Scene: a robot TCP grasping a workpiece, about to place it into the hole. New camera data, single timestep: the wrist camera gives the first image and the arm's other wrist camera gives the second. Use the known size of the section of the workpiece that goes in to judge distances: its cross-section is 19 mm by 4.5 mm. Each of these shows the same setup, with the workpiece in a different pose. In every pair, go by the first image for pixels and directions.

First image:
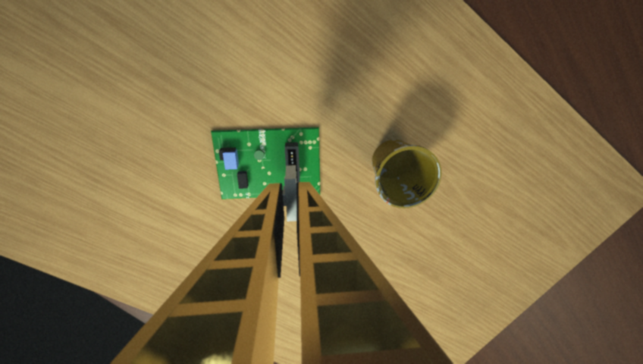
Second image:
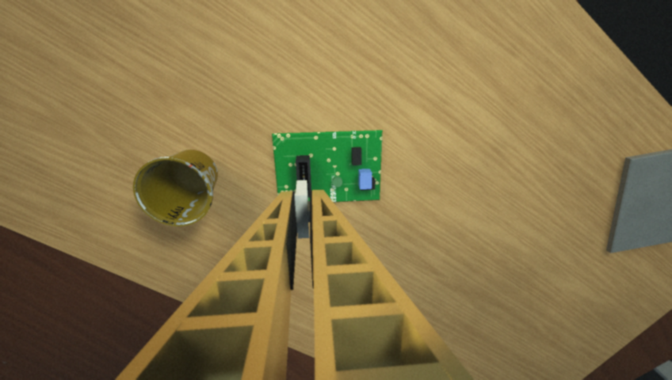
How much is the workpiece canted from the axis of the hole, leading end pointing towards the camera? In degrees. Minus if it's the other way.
0.0

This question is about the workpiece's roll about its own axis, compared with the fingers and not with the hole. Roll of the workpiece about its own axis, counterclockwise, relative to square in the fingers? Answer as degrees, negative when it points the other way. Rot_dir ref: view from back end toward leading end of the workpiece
0.0

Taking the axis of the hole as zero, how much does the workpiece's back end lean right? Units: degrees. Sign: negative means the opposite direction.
0.0
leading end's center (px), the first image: [291, 183]
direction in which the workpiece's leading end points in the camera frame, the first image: [-0.09, -0.39, 0.92]

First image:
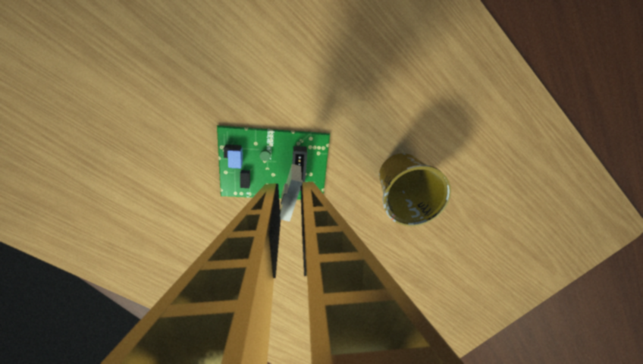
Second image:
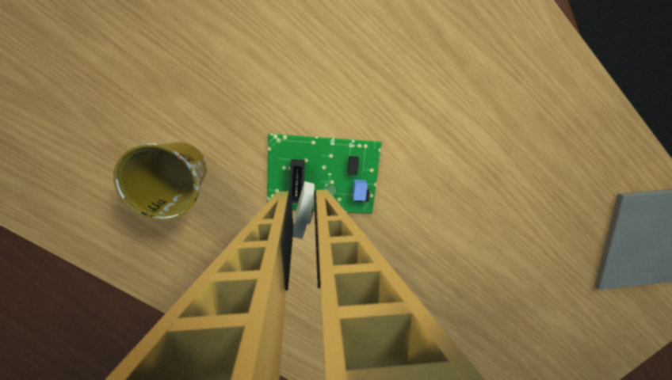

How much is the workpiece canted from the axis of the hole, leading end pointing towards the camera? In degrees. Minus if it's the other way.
0.0

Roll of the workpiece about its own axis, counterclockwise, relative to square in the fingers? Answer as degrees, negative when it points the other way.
-18.7

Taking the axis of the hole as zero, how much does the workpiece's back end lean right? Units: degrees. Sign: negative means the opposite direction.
0.0
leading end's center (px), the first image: [291, 182]
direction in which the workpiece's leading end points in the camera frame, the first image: [-0.08, -0.44, 0.89]

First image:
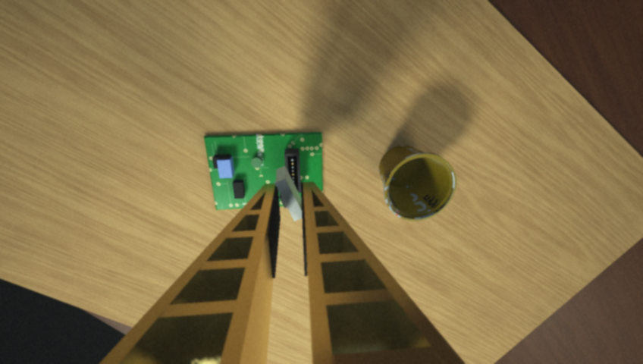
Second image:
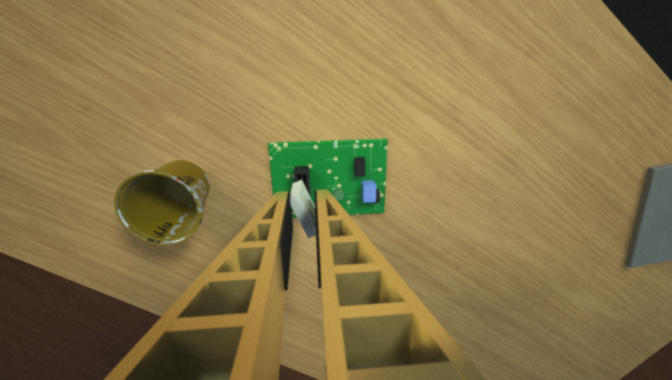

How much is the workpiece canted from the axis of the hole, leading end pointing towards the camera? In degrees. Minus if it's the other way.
-0.7

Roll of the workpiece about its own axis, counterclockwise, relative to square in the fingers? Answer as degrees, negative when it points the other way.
21.4

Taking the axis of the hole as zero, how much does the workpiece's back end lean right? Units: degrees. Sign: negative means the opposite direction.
2.2
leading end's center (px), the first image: [289, 183]
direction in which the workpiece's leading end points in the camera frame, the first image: [-0.13, -0.38, 0.92]

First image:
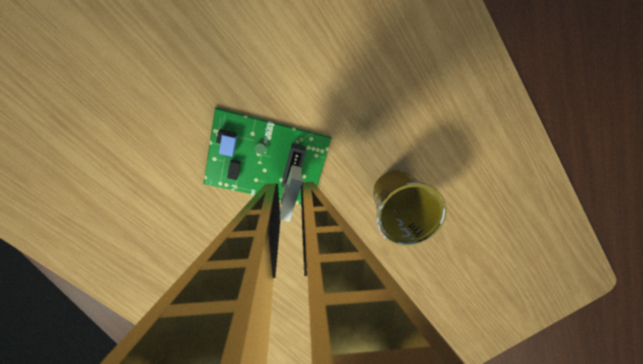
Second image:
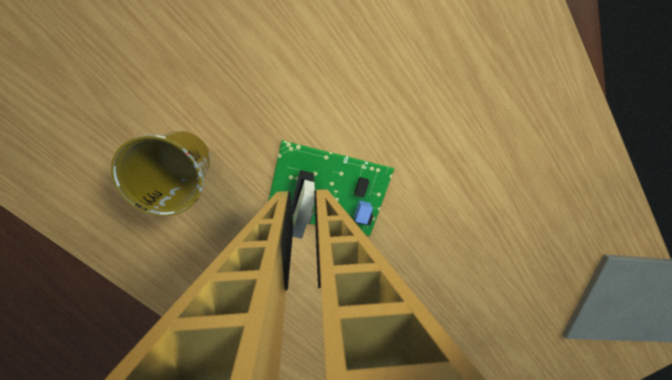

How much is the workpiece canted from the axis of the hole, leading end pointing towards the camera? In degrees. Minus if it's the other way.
0.0

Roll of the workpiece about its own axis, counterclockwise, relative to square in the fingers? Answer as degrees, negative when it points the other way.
-19.3

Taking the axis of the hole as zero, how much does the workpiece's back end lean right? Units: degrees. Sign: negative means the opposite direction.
0.0
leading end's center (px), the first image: [291, 183]
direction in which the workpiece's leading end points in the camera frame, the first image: [-0.09, -0.39, 0.92]
